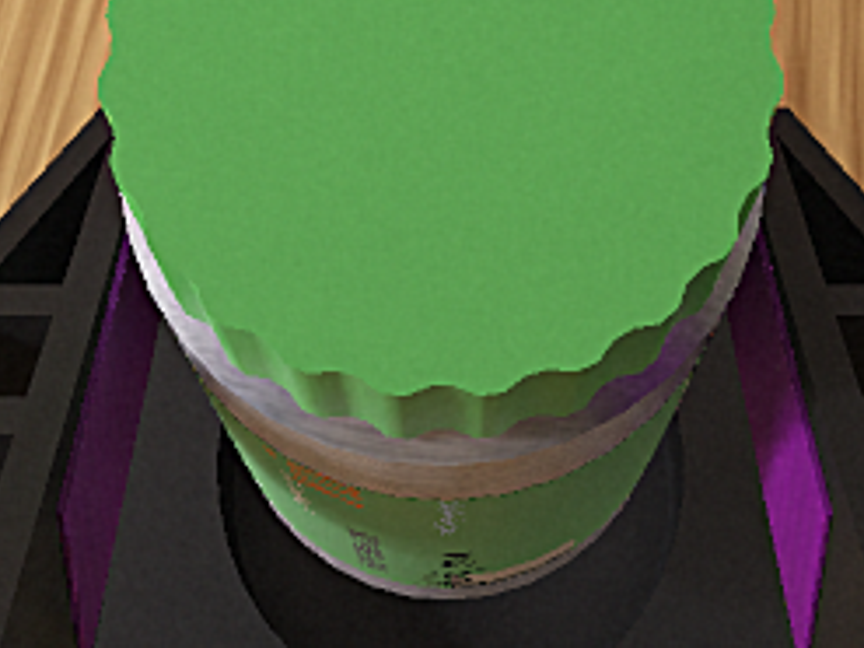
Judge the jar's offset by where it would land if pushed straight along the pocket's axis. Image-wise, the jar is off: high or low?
High
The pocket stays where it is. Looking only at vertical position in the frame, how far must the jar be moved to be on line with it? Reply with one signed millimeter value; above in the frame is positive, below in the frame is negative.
-4.1 mm
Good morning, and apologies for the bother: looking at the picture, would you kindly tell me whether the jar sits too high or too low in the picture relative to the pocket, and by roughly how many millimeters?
Too high, by 4.1 mm
